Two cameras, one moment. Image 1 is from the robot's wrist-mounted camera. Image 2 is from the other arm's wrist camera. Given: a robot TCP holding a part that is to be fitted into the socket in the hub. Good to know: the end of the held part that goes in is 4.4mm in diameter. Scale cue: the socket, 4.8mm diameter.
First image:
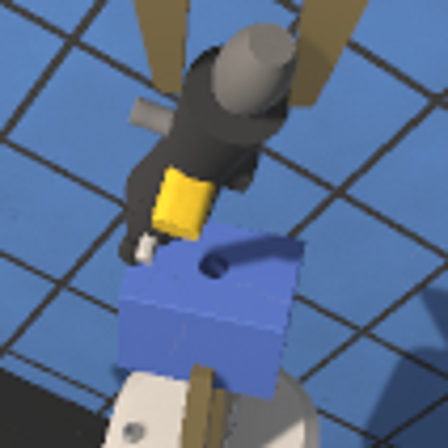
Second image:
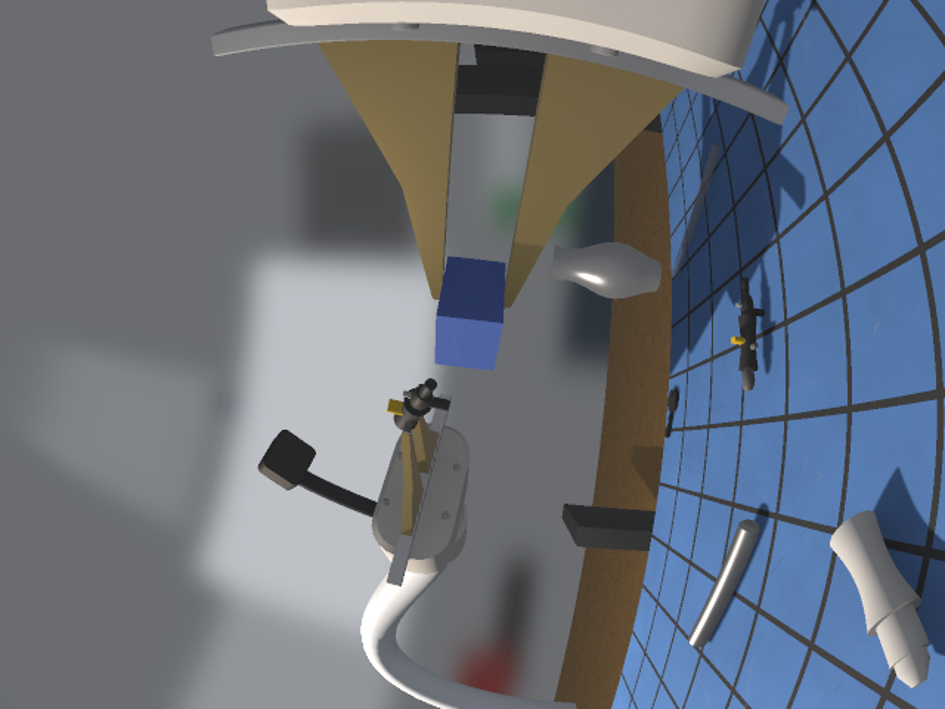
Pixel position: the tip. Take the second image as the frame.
[431, 384]

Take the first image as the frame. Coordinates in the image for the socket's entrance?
[213, 266]

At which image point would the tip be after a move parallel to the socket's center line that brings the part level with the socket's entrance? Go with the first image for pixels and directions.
[131, 306]

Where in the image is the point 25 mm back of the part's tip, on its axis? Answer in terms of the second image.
[418, 402]

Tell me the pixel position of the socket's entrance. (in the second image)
[468, 336]

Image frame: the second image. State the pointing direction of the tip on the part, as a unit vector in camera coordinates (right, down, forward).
[0.32, -0.33, -0.89]

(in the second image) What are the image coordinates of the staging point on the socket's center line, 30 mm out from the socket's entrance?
[462, 386]

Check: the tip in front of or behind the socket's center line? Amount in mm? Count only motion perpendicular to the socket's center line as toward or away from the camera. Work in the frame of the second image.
10.4 mm in front

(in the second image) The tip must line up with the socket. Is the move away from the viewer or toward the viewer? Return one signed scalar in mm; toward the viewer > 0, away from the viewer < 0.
-10.4

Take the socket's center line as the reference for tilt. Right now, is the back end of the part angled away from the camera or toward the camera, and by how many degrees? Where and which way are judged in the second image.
Away from the camera, 17 degrees

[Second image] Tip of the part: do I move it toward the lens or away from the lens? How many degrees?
Away from the lens, 17°

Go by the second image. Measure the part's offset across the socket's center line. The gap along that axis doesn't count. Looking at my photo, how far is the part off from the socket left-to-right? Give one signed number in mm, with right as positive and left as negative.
-11.7 mm

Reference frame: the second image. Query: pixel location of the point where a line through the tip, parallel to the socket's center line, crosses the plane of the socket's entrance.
[431, 357]

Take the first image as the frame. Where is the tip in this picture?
[131, 252]

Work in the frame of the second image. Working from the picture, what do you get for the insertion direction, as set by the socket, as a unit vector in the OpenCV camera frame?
[0.10, -0.61, -0.79]

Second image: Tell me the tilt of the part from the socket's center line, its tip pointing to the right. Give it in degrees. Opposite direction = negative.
13

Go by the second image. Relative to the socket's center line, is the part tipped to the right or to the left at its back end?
left

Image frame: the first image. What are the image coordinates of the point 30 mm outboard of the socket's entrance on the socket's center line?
[226, 145]

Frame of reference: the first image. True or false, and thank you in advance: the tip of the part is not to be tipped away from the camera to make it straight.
True

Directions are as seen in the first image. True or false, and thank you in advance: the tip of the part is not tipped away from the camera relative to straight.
False
